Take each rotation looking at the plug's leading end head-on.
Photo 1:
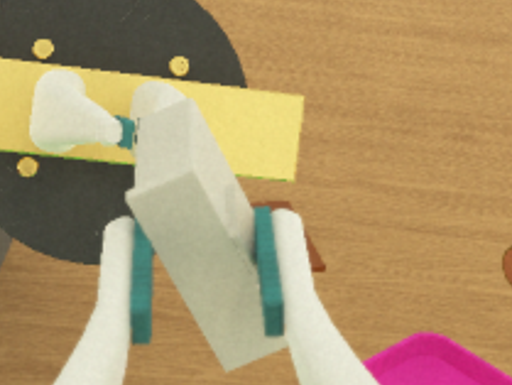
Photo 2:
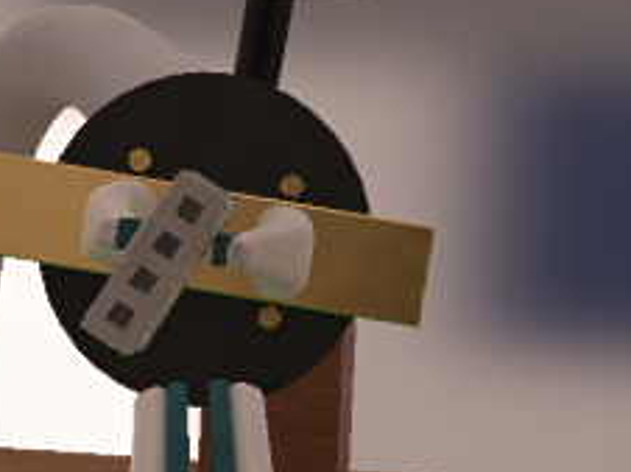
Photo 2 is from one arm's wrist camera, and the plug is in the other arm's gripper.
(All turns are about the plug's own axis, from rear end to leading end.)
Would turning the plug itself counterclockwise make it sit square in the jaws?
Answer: Yes
